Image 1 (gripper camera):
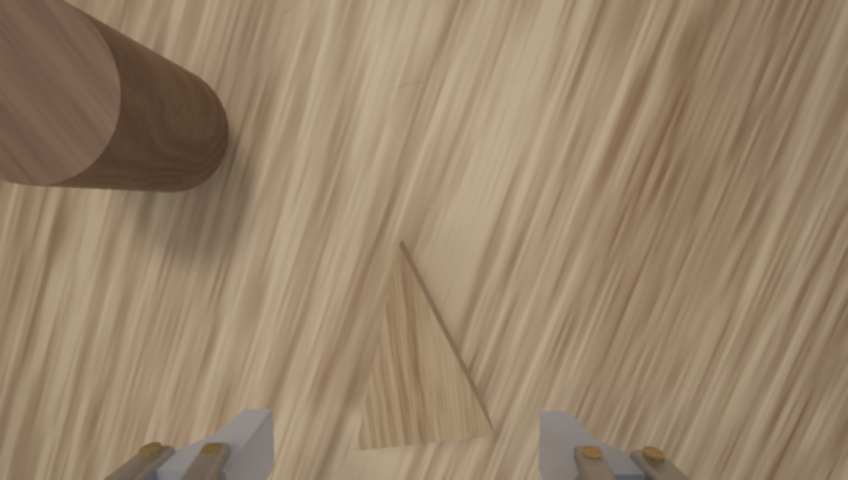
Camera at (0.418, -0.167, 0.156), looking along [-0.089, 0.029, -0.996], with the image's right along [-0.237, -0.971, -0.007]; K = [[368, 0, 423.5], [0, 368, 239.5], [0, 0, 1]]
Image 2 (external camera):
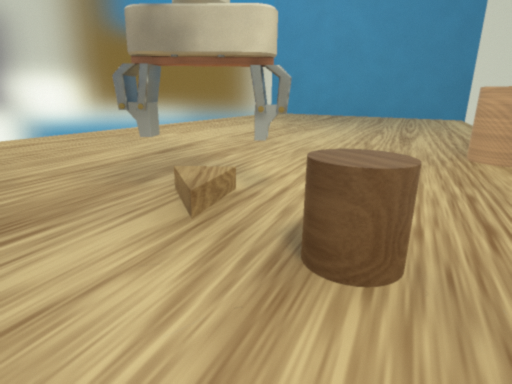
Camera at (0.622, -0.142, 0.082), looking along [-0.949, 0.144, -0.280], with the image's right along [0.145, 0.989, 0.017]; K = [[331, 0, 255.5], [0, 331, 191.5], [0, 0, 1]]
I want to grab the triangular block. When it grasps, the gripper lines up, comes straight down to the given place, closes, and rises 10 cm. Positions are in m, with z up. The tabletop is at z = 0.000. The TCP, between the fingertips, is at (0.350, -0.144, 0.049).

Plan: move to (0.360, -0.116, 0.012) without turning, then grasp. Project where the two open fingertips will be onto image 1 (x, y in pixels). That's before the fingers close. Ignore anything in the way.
(239, 373) and (440, 374)

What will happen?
A finger hits the triangular block on the way in.

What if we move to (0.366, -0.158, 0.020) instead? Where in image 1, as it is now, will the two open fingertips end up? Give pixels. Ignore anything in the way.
(328, 344) and (543, 345)

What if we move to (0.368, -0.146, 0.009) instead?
(308, 335) and (507, 337)

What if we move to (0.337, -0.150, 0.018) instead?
(329, 416) and (537, 417)
